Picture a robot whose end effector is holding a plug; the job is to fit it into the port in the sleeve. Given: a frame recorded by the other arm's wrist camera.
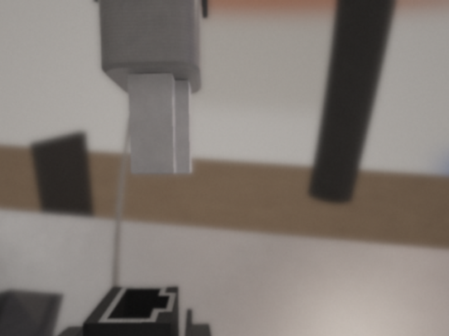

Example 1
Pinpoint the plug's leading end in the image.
(159, 173)
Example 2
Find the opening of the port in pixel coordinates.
(137, 302)
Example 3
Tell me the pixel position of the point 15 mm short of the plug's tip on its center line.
(156, 83)
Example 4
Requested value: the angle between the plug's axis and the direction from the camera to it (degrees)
90
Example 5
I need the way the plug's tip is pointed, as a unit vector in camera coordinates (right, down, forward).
[0.01, 1.00, 0.10]
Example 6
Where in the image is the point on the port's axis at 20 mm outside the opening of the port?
(133, 192)
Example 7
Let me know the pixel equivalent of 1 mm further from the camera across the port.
2.5
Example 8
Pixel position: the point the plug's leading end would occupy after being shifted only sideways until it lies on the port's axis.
(132, 174)
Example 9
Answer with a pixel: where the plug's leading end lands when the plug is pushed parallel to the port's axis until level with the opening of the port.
(162, 303)
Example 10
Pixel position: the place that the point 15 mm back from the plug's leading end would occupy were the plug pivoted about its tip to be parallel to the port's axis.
(156, 83)
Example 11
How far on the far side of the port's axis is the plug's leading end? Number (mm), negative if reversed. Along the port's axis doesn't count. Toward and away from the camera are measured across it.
-1.3
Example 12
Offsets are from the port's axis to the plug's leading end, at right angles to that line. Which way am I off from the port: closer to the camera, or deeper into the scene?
Closer to the camera.
